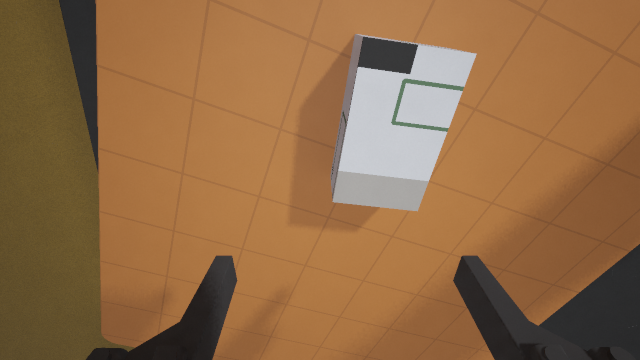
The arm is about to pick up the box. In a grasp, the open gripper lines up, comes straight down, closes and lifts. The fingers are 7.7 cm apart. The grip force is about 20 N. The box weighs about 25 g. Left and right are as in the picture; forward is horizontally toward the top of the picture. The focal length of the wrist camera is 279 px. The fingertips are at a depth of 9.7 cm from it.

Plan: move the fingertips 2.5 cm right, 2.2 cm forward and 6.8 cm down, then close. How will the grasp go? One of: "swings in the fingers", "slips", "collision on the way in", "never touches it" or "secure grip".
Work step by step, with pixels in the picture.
Open fingertips: (310, 137) and (458, 138)
Their height above the table: 1.0 cm
Way in: clear.
The fingers overlap it by 1.8 cm from their tips.
Width at the pads: 4.6 cm
Once gripped, the pads press on it about 5° from head-on.
Weight: about 25 g
Center of mass: (388, 127), 0.8 cm horizontally from the middle of where it's gripped
The pads can hold that.
Answer: secure grip

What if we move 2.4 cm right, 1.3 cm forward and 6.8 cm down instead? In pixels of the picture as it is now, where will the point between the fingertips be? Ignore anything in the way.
(381, 153)

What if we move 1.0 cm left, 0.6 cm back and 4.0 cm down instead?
(317, 212)

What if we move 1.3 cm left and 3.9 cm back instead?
(310, 335)

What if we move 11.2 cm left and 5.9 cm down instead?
(124, 184)
